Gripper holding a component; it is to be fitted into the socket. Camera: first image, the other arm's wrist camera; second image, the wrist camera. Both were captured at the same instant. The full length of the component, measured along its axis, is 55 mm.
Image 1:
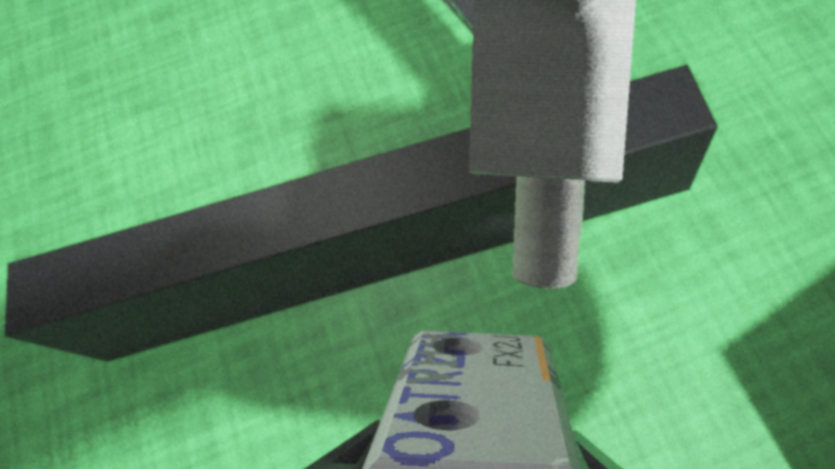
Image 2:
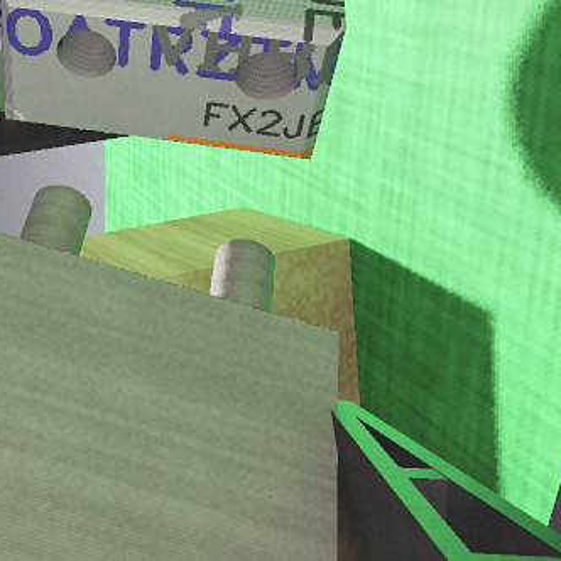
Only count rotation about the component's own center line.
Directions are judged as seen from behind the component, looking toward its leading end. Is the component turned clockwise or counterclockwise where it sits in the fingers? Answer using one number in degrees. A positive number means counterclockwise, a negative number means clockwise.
-9
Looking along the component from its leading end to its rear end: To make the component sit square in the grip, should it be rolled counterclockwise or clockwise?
Clockwise
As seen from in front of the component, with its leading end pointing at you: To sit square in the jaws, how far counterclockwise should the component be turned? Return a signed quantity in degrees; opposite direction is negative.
-9
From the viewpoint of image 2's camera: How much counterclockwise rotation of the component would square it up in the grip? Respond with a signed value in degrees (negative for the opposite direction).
+9
